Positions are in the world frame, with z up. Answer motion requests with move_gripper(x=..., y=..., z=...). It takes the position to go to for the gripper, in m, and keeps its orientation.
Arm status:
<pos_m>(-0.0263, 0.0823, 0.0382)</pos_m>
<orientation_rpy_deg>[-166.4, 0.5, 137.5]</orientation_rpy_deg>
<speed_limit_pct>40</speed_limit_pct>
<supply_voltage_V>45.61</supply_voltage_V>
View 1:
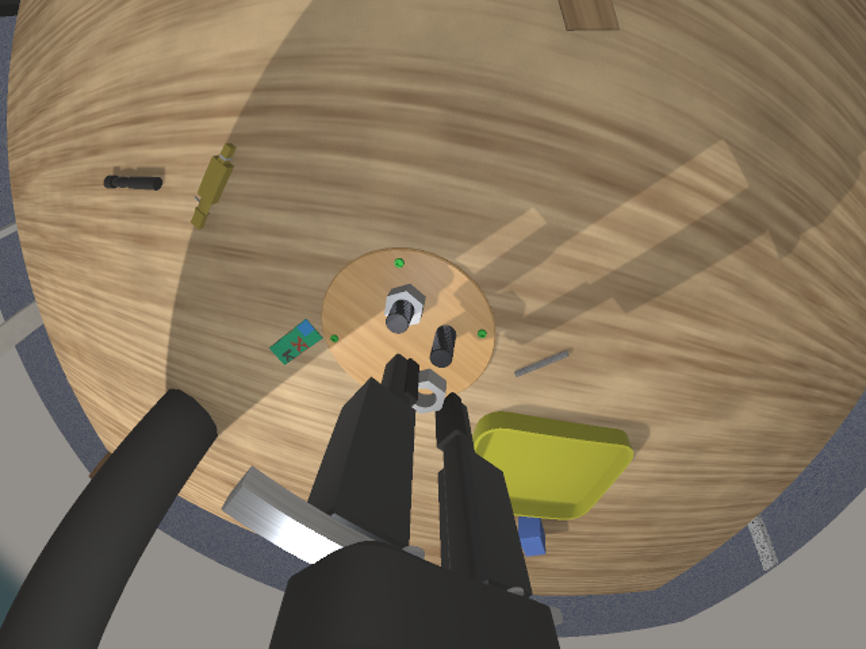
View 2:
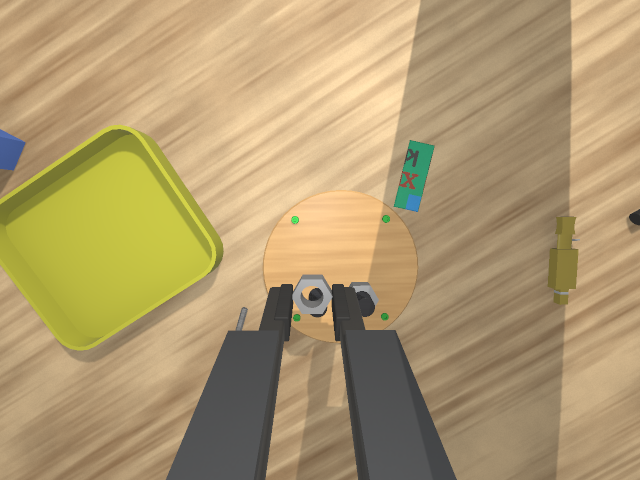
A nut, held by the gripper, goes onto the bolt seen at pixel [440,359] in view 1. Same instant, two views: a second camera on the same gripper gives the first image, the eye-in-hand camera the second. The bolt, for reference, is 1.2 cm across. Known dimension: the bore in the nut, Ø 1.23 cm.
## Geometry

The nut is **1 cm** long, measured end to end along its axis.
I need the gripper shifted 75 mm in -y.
move_gripper(x=-0.0263, y=0.0073, z=0.0382)

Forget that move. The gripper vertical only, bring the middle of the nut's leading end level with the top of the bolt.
move_gripper(x=-0.0263, y=0.0823, z=0.0305)
